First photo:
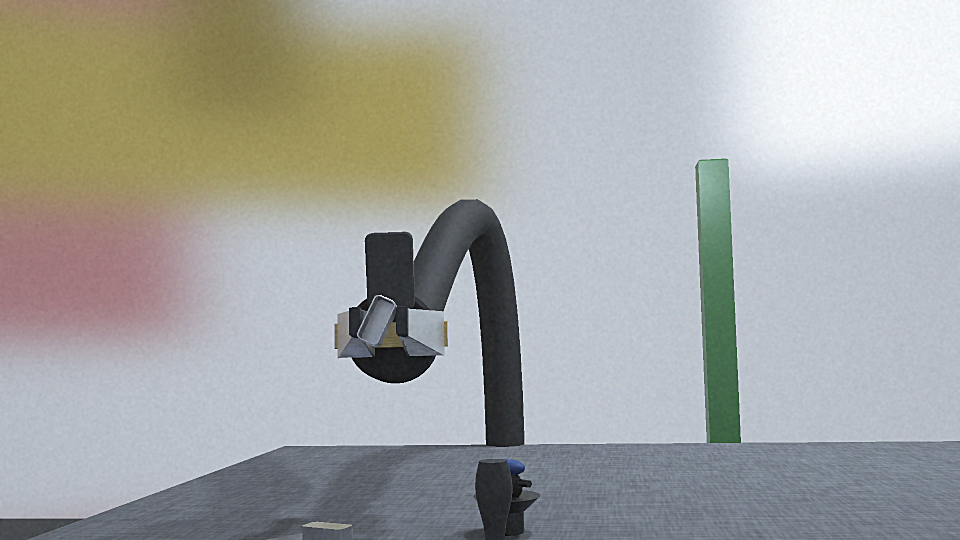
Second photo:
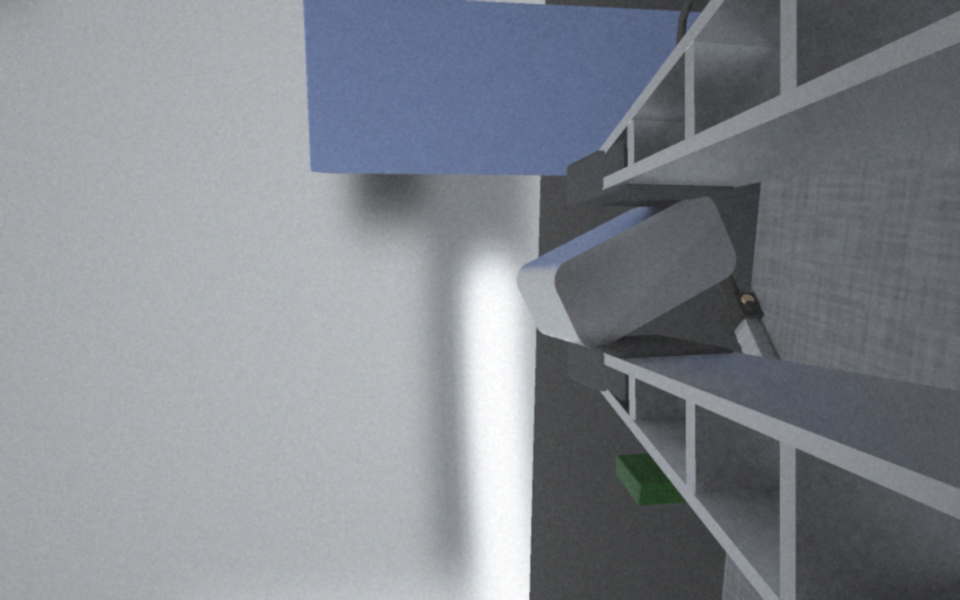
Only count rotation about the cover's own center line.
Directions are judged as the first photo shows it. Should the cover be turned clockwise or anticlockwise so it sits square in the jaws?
anticlockwise
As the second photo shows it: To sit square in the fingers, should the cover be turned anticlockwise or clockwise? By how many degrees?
clockwise, 26°
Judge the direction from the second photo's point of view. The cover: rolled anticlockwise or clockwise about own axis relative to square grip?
anticlockwise
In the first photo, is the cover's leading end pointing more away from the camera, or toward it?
toward
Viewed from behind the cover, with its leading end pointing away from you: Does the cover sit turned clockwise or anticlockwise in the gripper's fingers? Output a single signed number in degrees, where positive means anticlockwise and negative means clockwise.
26
